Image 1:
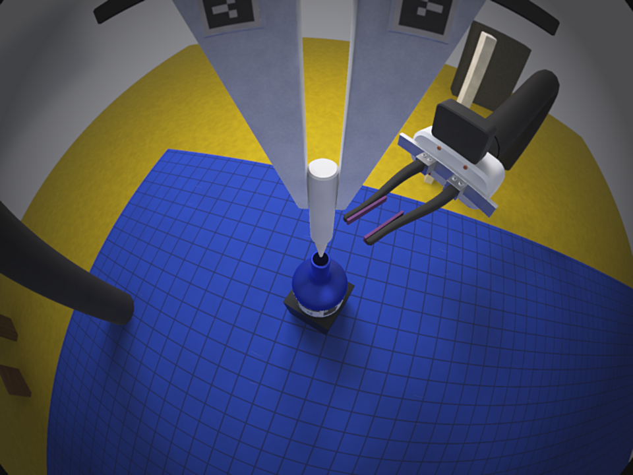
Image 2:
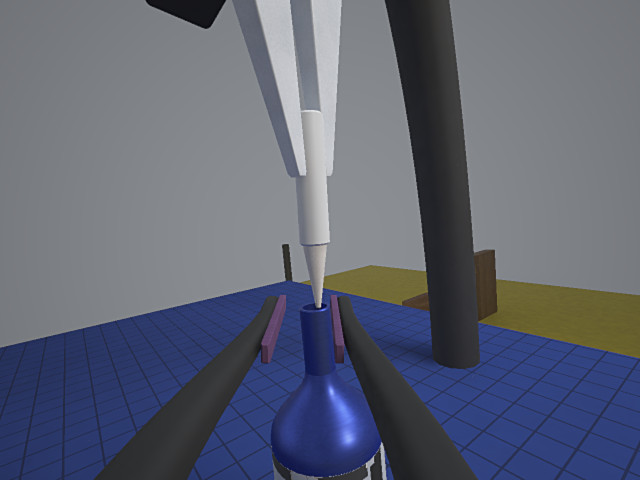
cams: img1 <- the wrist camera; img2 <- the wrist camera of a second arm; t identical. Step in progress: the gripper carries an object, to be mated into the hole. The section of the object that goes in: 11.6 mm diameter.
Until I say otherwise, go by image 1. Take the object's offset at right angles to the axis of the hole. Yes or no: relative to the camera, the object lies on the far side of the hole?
Yes
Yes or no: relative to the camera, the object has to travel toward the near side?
Yes
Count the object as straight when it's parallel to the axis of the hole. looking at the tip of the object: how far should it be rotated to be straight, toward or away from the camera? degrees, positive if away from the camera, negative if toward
+2.3°
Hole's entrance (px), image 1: [320, 258]
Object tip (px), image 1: [320, 255]
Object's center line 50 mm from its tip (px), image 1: [321, 218]
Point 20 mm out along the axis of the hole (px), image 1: [320, 247]
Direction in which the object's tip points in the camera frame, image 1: [0.01, 0.51, 0.86]
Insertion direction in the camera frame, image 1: [0.01, 0.47, 0.88]
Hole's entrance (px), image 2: [314, 306]
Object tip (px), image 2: [318, 306]
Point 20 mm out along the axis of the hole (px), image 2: [310, 266]
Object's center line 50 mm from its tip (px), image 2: [312, 203]
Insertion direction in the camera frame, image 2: [0.09, 0.99, 0.09]
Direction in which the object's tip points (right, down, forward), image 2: [0.06, 0.99, 0.12]
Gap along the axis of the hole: 0.2 mm
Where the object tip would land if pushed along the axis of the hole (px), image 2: [318, 307]
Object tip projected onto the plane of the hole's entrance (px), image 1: [320, 255]
